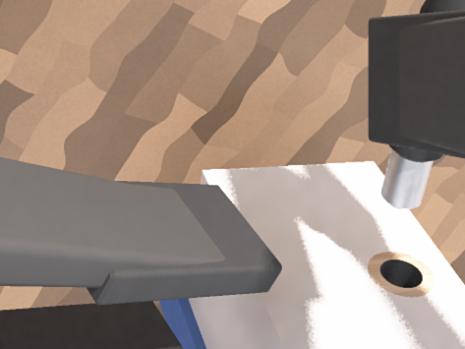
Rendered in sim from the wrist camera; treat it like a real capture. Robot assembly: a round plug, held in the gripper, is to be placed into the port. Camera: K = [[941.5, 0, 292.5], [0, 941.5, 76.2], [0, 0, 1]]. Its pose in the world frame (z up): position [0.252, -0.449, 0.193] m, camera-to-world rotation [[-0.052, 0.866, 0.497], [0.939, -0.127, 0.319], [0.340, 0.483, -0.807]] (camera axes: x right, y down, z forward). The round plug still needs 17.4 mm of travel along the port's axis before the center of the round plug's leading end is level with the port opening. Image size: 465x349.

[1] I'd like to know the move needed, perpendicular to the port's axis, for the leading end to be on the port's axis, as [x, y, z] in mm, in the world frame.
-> [0.5, 3.5, 2.9]

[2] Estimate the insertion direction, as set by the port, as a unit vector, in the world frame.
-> [0.99, -0.13, 0.00]

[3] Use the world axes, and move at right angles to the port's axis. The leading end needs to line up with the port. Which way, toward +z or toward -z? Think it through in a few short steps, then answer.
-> Move to the right ≈ 4.5 mm, along [0.11, 0.81, 0.58]
Move further from the camera ≈ -0.3 mm, along [0.08, 0.57, -0.82]
z: 4.5 × 0.58 + -0.3 × -0.82 = 2.9 mm
Answer: +z
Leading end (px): [399, 201]
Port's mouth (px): [401, 273]
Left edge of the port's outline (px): [380, 267]
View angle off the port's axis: 53°
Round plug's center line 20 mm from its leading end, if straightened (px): [422, 119]
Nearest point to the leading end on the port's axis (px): [420, 208]
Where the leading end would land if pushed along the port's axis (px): [381, 266]
